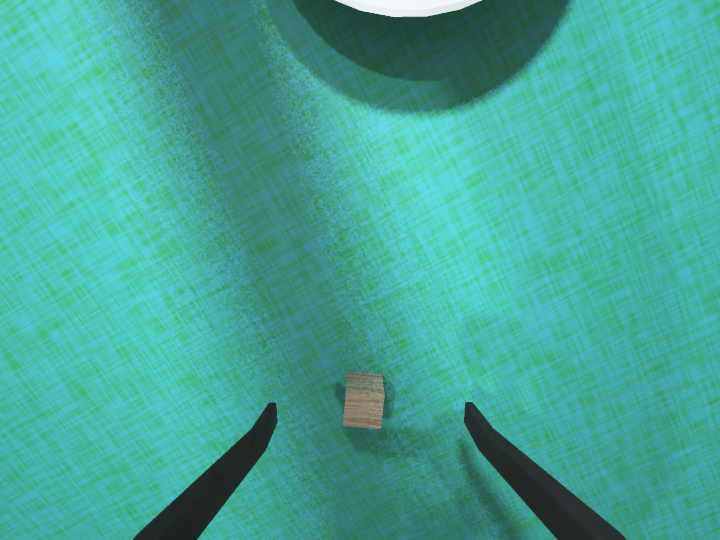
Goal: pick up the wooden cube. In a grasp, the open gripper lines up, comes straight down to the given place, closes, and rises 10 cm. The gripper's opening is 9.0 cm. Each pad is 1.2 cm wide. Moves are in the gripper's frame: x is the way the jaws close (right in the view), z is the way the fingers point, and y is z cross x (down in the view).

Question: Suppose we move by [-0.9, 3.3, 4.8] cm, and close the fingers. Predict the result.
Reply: It's held firmly, and lifts cleanly.

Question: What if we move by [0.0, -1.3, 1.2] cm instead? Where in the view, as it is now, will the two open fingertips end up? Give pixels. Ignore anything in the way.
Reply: [282, 376] and [457, 375]

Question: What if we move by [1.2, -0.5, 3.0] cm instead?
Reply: [311, 371] and [466, 370]

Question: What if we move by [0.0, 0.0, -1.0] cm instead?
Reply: [270, 428] and [472, 427]

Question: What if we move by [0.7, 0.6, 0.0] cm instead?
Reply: [293, 423] and [479, 423]

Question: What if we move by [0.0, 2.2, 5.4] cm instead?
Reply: [300, 391] and [434, 391]

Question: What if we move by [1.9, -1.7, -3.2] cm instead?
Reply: [301, 427] and [550, 427]

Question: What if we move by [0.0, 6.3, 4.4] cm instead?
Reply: [300, 456] and [435, 455]

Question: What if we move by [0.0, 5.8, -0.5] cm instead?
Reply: [279, 526] and [461, 525]
